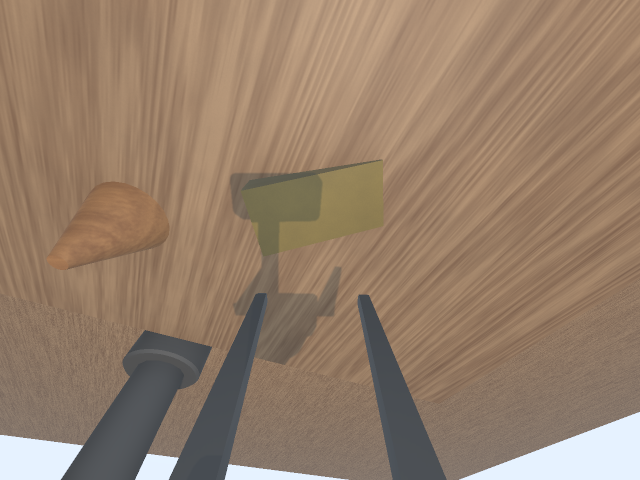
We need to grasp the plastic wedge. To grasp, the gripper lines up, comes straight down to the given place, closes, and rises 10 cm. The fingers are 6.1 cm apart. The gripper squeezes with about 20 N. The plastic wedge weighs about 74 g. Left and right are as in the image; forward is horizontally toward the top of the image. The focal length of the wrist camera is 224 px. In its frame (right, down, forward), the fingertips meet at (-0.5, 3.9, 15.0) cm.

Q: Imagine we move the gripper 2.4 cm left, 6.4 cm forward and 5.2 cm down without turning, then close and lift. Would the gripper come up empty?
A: Yes

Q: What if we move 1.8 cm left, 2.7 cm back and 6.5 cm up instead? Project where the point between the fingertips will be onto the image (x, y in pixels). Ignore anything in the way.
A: (274, 436)

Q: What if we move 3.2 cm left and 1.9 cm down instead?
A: (269, 279)

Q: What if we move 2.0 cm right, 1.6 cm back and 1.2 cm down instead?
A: (339, 299)

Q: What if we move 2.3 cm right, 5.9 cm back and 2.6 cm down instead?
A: (339, 322)

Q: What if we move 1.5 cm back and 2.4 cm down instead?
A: (313, 288)

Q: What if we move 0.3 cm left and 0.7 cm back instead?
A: (308, 305)

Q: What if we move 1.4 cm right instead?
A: (333, 297)
